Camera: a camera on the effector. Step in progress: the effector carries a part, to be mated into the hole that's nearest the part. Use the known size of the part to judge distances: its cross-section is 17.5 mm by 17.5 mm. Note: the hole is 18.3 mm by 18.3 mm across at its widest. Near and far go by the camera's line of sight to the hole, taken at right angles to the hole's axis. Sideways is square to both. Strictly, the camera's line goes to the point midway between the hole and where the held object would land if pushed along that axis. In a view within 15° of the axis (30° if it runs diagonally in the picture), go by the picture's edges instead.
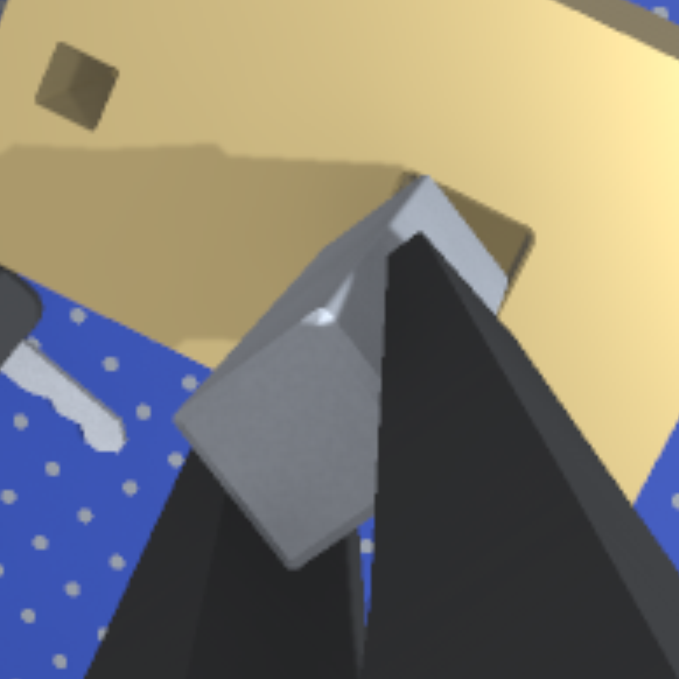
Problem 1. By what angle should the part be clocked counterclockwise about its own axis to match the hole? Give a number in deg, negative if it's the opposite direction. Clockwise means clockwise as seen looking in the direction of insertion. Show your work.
Across its tip, its midline runs from [378, 216] to [452, 312]
Matched to the hole, that would run from [360, 237] to [470, 291]
So it's rolled about 27° clockwise
Final answer: +27
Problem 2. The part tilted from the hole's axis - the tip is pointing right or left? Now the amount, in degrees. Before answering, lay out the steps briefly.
Tip at [415, 264]
50 mm back along its center line: [343, 381]
If it were straight, that would be at [343, 381]
The difference has a component of 0.0 px left
At about 10.3 px/mm, that's 0.0 / 10.3 = 0.0 mm
Its rear end leans asin(0.0 / 50) = 0° that way
Final answer: 0 degrees
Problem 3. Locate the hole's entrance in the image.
[440, 265]
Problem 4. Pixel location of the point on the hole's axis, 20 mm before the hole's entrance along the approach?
[418, 303]
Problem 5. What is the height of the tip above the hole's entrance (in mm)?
4.7 mm
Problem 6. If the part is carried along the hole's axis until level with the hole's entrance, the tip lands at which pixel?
[420, 256]
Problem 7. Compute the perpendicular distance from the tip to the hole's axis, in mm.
2.8 mm
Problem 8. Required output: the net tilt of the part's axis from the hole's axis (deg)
0 degrees
